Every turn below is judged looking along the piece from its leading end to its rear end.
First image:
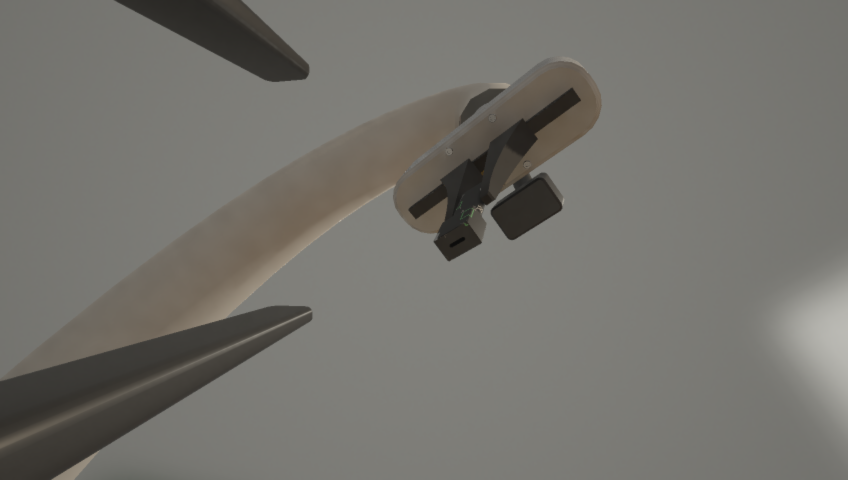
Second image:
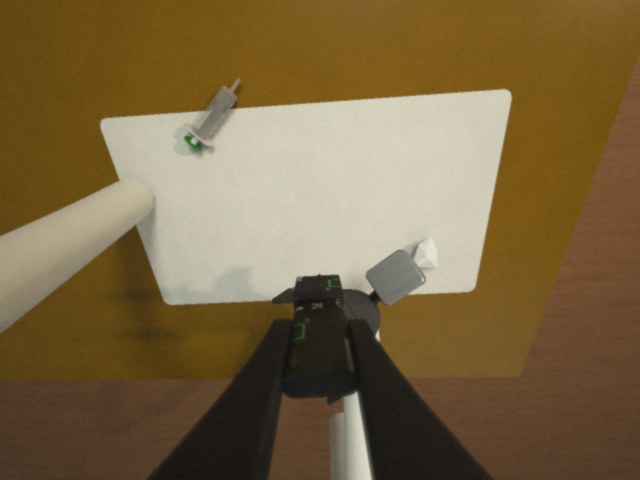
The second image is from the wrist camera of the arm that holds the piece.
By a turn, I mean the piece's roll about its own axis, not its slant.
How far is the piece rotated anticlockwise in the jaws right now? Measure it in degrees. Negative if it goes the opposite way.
-3
